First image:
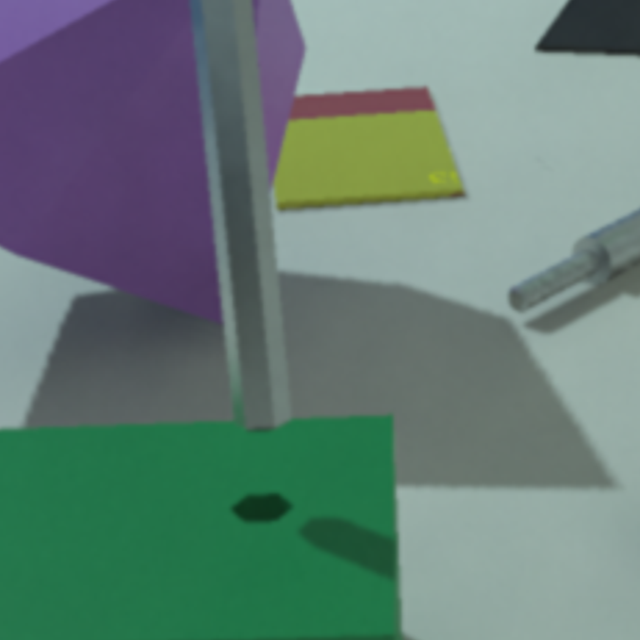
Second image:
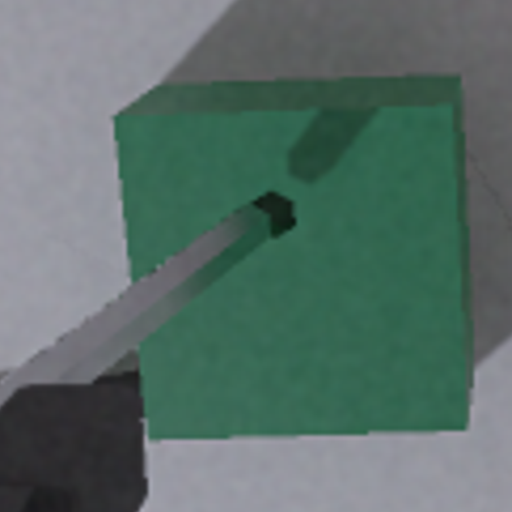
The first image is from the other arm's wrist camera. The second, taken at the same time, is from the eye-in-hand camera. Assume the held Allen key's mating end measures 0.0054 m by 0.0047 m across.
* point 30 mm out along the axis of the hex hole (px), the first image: [236, 208]
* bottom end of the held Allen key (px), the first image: [263, 424]
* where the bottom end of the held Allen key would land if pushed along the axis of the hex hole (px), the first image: [269, 500]
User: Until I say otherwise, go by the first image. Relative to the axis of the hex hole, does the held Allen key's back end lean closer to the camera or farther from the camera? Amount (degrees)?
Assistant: farther, 10.8°
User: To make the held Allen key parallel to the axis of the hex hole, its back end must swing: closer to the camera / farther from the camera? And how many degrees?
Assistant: closer, 10.8°
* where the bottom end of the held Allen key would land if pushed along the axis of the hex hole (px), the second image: [261, 209]
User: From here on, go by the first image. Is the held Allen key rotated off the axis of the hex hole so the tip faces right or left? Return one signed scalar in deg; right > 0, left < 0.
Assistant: 0.9
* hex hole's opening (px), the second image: [273, 214]
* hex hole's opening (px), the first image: [262, 507]
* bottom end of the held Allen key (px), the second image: [251, 224]
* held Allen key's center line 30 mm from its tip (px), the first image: [230, 95]
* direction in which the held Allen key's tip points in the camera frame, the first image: [0.07, 0.92, 0.38]
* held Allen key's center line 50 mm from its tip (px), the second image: [71, 362]
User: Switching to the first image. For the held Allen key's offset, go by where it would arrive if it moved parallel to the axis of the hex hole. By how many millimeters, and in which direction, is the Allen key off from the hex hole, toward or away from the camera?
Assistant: 1.3 mm away from the camera
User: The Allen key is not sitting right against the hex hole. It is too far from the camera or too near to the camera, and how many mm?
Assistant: Too far from the camera, by 1.3 mm.
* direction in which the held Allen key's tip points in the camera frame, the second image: [0.18, -0.35, 0.92]
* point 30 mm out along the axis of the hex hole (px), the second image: [233, 274]
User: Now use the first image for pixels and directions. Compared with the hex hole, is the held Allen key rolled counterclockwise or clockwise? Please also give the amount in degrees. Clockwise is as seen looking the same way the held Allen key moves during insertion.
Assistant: clockwise, 1.9°
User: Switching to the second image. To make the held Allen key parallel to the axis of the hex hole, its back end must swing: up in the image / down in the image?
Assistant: up
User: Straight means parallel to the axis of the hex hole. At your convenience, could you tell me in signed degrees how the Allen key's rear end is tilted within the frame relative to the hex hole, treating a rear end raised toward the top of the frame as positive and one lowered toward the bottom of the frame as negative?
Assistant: -2.3°
